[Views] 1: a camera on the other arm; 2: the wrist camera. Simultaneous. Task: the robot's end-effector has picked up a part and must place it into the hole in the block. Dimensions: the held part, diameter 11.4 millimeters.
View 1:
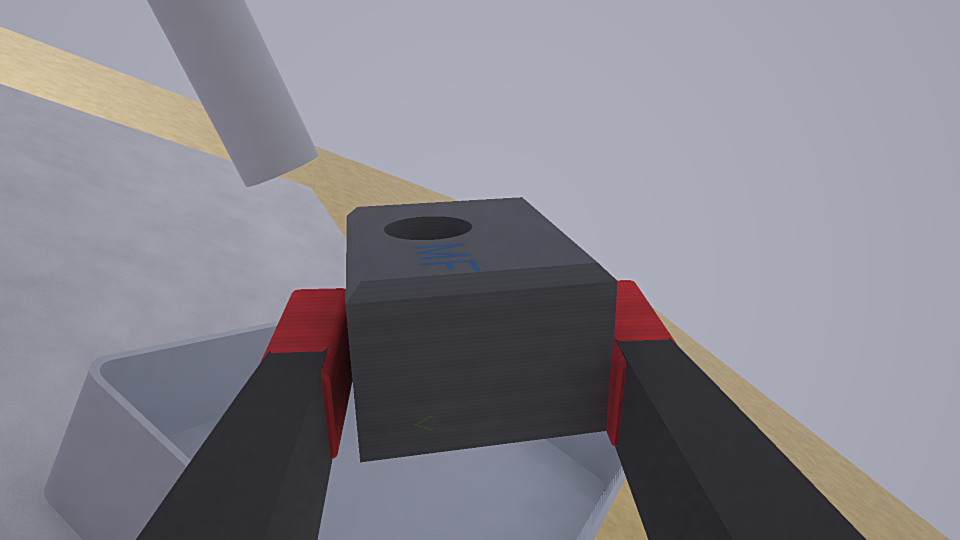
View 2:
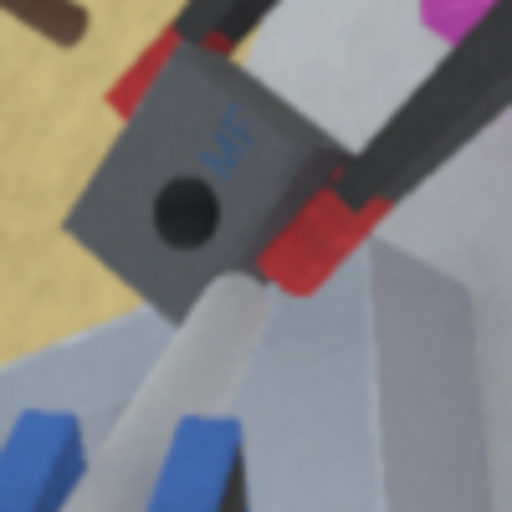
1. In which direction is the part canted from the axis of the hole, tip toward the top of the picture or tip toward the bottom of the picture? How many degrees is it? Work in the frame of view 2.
Up, 13°

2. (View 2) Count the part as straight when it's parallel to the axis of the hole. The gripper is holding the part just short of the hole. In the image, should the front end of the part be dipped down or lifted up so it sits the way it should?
down

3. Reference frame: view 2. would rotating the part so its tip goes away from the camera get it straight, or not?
no

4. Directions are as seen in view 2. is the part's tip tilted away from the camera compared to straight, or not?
yes

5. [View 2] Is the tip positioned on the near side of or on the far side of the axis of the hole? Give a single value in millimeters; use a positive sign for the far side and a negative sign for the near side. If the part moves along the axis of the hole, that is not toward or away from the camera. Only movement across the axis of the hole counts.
-13.8
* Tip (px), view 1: [282, 170]
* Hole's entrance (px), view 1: [428, 227]
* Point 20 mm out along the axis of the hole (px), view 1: [422, 88]
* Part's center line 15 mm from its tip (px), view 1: [232, 70]
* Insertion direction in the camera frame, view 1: [0.02, 0.94, 0.33]
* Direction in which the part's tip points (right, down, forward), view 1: [0.36, 0.87, 0.34]
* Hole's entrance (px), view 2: [185, 213]
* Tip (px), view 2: [236, 306]
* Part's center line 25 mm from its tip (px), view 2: [211, 351]
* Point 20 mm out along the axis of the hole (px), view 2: [131, 209]
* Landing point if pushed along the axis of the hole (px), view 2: [257, 305]
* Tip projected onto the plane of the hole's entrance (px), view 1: [289, 228]

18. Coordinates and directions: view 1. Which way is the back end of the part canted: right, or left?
It's canted left.

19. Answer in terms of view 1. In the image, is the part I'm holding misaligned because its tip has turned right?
Yes
